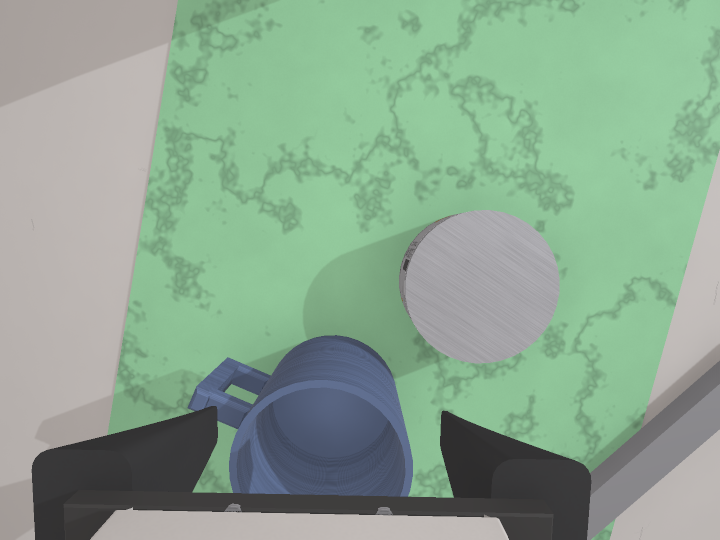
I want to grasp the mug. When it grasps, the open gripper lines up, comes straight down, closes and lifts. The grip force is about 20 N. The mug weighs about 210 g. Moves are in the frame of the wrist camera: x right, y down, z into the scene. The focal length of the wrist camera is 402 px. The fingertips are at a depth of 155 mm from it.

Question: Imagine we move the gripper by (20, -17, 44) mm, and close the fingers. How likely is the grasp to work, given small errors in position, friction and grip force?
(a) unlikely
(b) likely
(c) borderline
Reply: a

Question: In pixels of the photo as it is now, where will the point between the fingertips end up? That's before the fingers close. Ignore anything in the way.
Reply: (376, 358)

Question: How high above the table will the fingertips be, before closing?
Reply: 59 mm

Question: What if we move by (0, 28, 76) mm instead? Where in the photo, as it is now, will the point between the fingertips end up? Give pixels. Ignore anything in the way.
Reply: (339, 422)

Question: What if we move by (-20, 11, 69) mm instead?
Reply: (303, 397)
